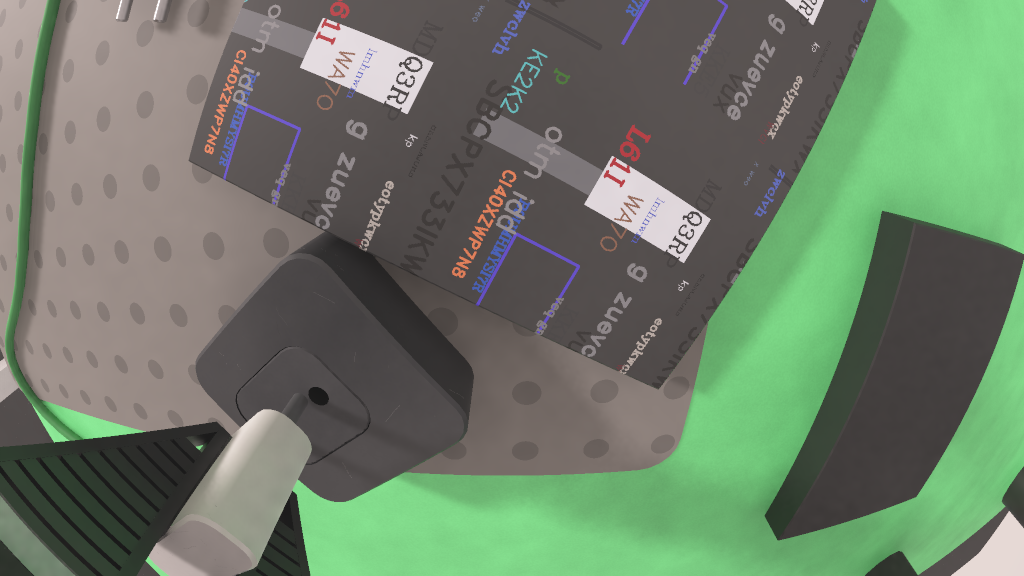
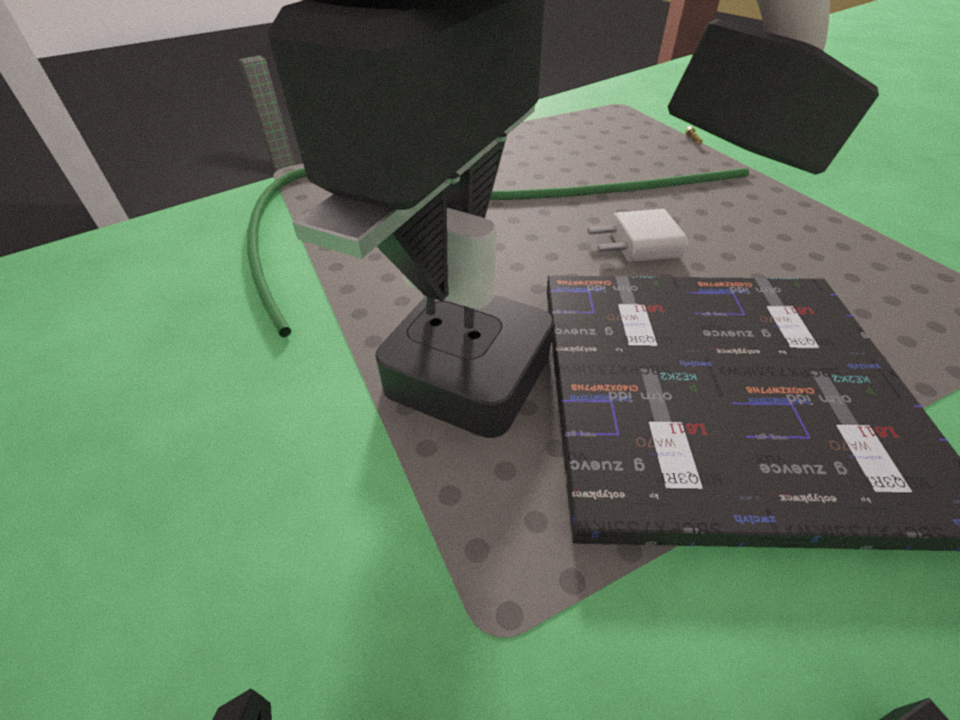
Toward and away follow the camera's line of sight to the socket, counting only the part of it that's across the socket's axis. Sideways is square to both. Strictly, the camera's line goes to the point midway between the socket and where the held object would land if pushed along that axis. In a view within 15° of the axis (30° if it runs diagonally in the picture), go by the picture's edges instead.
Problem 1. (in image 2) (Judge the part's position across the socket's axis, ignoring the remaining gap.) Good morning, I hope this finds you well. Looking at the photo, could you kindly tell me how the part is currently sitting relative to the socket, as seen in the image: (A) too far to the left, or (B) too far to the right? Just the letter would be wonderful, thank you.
A

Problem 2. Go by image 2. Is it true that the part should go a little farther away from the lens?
No

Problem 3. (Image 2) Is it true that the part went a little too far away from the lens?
Yes

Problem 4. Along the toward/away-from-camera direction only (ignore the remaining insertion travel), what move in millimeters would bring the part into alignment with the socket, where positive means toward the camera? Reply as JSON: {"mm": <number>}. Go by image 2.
{"mm": 4.1}
